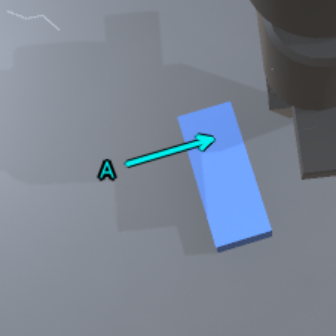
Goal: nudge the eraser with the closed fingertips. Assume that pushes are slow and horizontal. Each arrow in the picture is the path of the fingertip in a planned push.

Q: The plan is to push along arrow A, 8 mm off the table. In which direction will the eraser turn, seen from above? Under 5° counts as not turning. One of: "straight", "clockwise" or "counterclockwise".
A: clockwise
